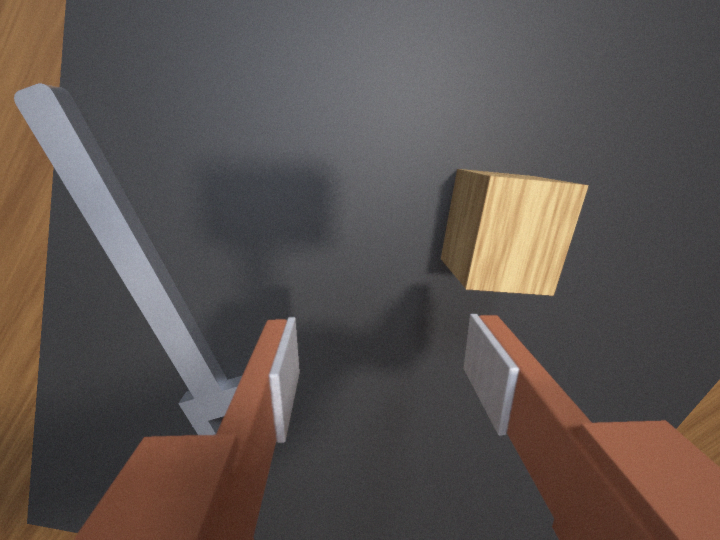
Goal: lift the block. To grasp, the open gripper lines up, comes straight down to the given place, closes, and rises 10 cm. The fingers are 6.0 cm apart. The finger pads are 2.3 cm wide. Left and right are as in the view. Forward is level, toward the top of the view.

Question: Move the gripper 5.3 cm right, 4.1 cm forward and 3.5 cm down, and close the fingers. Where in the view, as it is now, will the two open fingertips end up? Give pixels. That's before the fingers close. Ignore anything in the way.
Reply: (431, 210) and (574, 208)

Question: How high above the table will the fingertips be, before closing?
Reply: 1.9 cm

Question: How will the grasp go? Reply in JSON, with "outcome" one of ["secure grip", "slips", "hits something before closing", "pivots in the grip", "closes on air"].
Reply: {"outcome": "secure grip"}

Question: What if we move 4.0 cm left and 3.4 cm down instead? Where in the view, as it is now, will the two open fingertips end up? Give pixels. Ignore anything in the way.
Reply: (217, 304) and (353, 302)

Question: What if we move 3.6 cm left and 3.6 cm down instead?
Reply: (226, 303) and (360, 300)

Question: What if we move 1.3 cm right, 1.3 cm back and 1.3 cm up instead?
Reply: (334, 399) and (512, 394)

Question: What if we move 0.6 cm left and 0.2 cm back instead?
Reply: (281, 351) and (449, 347)

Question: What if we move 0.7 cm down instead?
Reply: (300, 336) and (460, 332)

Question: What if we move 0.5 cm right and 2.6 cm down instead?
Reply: (316, 311) and (457, 309)

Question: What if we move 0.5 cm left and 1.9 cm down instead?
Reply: (292, 319) and (439, 316)

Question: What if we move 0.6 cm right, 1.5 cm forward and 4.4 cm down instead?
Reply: (322, 263) and (452, 261)
